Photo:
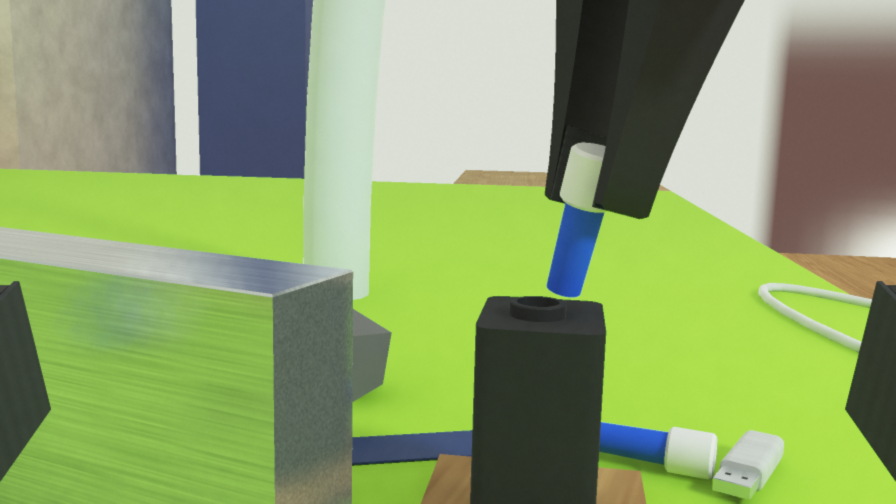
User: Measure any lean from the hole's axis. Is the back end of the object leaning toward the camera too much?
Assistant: Yes
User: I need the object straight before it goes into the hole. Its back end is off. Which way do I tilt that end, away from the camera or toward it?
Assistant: Away from the camera.
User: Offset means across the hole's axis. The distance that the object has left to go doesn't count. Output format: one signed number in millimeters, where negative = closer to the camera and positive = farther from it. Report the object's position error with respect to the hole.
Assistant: 11
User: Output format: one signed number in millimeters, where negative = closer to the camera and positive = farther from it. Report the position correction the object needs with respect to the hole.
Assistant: -11
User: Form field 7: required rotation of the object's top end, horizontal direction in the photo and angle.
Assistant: Left, 11°
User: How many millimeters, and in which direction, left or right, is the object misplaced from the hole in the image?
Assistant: 7 mm, right
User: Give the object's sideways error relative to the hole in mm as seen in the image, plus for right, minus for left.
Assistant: +7 mm
